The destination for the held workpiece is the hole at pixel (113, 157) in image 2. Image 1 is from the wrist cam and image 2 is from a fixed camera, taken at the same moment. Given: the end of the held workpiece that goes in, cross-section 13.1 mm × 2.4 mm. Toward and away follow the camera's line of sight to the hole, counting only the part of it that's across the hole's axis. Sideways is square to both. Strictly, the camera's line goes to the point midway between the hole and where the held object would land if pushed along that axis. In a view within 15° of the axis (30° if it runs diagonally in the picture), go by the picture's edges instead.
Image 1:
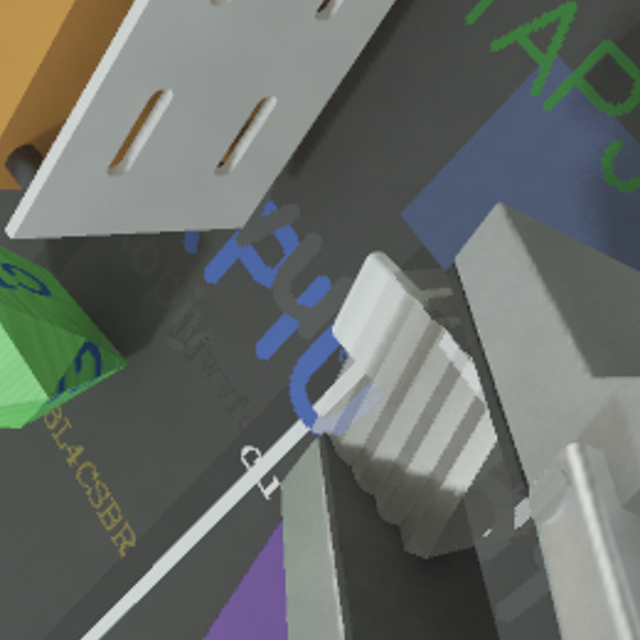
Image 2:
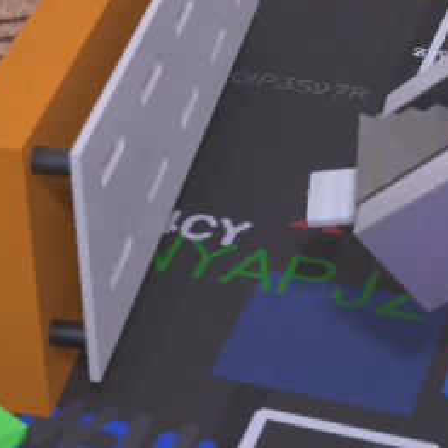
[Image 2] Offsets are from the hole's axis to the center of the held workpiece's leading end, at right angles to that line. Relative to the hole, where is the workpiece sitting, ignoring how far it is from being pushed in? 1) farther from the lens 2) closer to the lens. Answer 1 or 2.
1
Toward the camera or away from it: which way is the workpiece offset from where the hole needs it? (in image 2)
Away
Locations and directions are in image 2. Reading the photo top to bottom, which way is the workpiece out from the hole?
Toward the bottom
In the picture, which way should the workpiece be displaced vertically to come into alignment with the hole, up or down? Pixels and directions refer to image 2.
Up
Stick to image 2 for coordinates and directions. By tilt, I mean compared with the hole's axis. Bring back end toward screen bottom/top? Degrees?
Toward screen bottom, 11°
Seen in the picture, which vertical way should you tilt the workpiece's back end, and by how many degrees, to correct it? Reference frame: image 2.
Down, 11°
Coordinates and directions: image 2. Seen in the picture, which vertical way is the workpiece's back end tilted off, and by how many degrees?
Up, 11°
